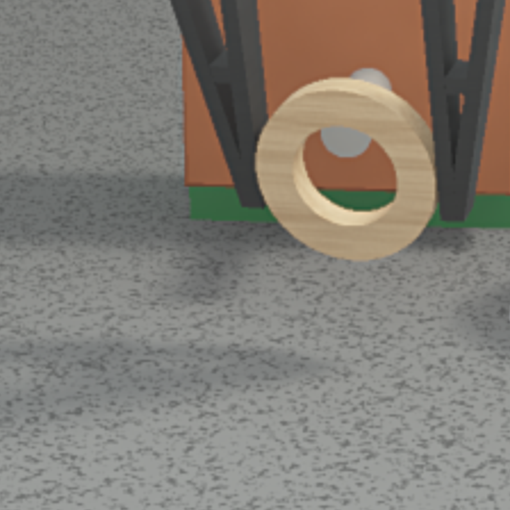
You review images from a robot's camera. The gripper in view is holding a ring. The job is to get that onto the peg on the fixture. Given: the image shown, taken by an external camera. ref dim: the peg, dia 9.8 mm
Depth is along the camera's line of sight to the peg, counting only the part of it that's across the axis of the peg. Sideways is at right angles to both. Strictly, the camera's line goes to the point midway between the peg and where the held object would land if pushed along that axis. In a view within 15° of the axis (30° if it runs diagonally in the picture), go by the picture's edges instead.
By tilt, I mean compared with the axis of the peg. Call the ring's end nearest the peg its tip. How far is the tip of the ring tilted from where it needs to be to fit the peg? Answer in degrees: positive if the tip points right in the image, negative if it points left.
+5°
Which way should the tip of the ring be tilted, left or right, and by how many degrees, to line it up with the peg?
Left, 5 degrees
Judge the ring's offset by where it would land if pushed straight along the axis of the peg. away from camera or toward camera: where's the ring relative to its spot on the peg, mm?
toward camera, 4.1 mm
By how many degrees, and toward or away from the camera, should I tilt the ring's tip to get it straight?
16 degrees, away from the camera.
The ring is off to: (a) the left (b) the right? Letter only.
b
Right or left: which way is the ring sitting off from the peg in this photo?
right
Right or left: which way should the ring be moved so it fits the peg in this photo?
left
